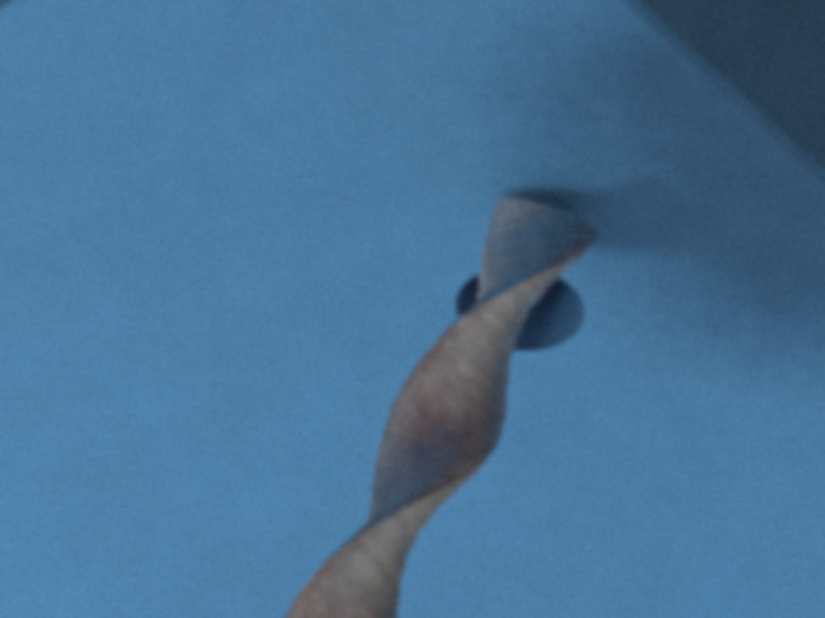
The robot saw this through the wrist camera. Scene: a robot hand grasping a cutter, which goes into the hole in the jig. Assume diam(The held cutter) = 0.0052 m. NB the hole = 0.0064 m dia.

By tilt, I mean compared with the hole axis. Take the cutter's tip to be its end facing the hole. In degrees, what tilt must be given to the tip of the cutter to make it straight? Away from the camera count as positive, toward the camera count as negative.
+11°
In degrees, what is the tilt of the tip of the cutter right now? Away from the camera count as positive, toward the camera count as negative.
-11°
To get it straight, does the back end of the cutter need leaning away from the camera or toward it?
Toward the camera
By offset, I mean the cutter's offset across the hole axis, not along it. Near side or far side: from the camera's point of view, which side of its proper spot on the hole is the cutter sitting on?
Near side
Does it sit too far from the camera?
No.
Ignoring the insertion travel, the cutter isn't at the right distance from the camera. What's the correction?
Move it farther from the camera.
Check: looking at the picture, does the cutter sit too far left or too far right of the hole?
Too far right
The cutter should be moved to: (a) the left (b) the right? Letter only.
a
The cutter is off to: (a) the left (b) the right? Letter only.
b
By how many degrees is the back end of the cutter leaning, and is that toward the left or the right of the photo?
15°, toward the left.
